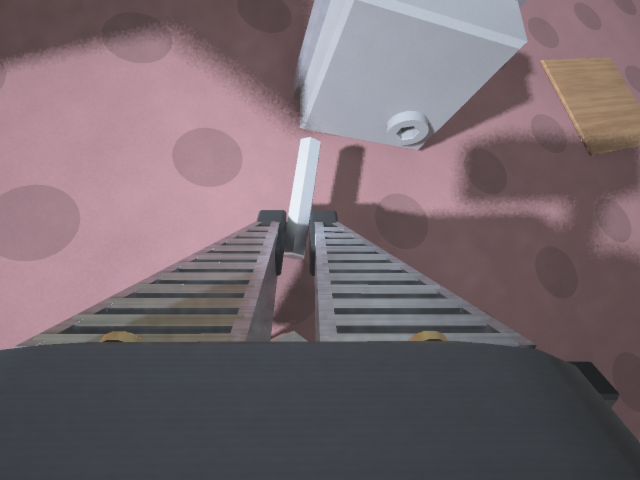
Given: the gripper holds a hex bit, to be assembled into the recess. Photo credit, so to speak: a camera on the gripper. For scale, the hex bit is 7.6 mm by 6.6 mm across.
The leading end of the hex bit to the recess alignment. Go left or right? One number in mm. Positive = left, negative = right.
-34.4

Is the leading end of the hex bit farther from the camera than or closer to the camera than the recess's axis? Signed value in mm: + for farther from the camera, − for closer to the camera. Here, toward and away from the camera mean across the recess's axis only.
-18.0

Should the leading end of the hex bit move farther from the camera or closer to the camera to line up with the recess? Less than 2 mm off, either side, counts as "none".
Farther

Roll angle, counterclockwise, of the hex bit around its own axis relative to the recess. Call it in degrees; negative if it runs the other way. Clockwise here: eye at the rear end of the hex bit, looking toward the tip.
15

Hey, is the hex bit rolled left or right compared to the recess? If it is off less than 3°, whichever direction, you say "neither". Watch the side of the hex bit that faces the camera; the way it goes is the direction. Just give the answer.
Left

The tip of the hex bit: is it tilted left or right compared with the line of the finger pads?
Right

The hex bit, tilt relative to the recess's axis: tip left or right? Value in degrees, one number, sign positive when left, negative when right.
-7

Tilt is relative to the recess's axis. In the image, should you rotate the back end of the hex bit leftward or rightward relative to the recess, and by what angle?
Rightward, 7°
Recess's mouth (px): (407, 133)
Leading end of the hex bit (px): (310, 142)
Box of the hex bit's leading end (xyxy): [302, 137, 319, 147]
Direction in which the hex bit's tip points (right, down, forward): [0.13, -0.96, 0.27]
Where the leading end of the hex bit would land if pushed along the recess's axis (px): (311, 110)
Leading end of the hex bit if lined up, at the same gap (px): (410, 163)
